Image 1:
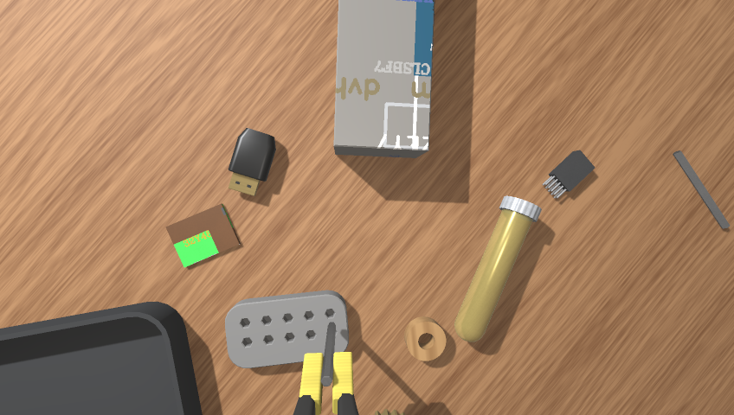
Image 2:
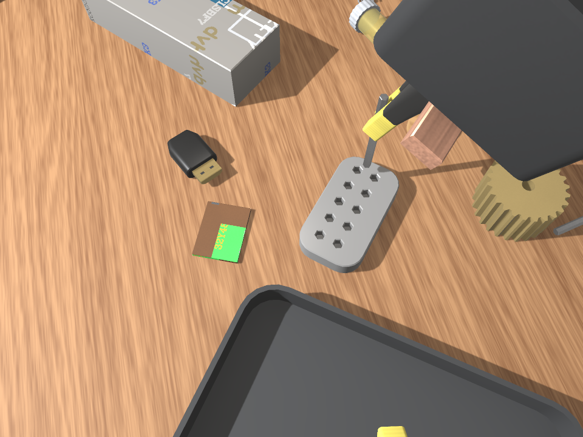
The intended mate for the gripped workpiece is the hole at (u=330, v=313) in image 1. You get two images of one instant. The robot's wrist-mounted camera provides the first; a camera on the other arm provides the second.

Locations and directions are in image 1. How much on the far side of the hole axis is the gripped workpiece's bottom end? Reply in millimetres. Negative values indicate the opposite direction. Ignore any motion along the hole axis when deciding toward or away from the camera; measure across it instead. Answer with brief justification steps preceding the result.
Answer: Image 1: tip at [331, 325], hole at [330, 313]
Image 2: tip at [366, 165], hole at [357, 169]
Let g be the gap along the axis, d the offset away from image 1's camera, and s the offset to the right in image 1
s ≈ 1.5 mm
In image 1 it looks 5.7 mm out along the axis: 0.32 g + 0.95 d - 0.01 s = 5.7
In image 2 it looks 3.3 mm out along the axis: 0.55 g - 0.36 d + 0.75 s = 3.3
Solving: g = 6.5 mm, d = 3.8 mm
=> 3.8
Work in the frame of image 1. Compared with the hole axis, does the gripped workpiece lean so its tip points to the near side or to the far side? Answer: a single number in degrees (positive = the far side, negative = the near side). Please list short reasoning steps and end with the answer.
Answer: If it were straight, the gripped workpiece would be seen about 20° from end-on
It's seen about 20° from end-on
Its tail end leans 20 - 20 = 0°
=> 0
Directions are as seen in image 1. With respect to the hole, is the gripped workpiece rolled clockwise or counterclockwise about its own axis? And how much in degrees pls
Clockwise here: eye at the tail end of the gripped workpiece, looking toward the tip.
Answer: Hard to tell from this view: somewhere between 26° clockwise and 4° counterclockwise. A closer look or another angle would help.
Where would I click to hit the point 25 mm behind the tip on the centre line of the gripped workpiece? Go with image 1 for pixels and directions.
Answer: [329, 346]
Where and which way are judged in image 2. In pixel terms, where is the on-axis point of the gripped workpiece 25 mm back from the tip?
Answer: [373, 137]
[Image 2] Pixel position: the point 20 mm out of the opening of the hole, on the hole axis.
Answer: [362, 148]
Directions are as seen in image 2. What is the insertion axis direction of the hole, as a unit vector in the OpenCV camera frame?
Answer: [-0.01, 0.45, 0.89]
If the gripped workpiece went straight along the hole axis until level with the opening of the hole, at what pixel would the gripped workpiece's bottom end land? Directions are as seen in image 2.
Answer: [365, 171]
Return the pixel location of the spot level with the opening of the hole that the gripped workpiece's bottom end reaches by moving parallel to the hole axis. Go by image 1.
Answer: [332, 321]
